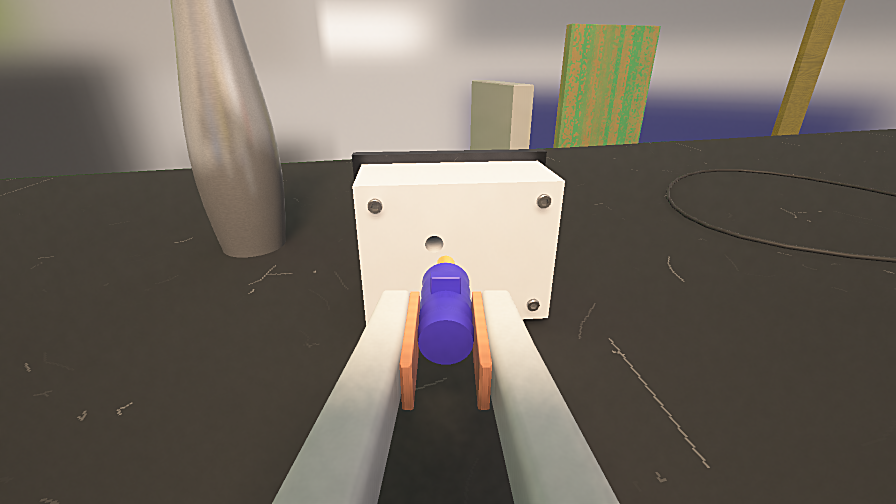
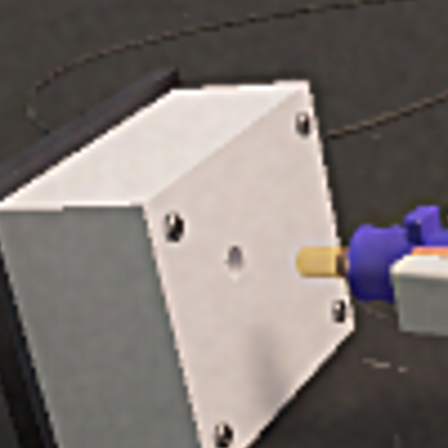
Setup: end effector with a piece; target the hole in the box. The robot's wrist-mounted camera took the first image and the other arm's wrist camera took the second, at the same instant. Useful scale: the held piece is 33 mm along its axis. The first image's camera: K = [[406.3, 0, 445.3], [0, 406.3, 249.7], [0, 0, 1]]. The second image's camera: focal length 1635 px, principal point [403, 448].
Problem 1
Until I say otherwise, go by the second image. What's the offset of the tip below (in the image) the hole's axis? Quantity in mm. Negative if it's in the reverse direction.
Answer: 0.1

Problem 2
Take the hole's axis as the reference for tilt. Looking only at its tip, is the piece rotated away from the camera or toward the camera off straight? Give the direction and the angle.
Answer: Away from the camera, 5°

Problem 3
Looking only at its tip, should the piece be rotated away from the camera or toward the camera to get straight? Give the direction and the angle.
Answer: Toward the camera, 5°

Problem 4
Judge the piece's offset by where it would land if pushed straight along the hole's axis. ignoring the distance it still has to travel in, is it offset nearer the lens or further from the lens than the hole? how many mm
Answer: further from the lens, 2.6 mm

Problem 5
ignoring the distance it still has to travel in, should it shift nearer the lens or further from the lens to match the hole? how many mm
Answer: nearer the lens, 2.6 mm
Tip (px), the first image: [445, 263]
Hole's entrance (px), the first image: [434, 244]
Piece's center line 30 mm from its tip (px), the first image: [445, 332]
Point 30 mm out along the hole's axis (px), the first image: [443, 299]
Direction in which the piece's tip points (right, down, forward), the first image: [0.00, -0.43, 0.90]
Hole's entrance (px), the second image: [235, 262]
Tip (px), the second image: [303, 262]
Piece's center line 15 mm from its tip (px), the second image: [390, 265]
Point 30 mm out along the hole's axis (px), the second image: [416, 259]
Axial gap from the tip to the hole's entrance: 10.4 mm
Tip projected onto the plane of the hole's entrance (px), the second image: [243, 263]
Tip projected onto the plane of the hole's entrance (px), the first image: [442, 247]
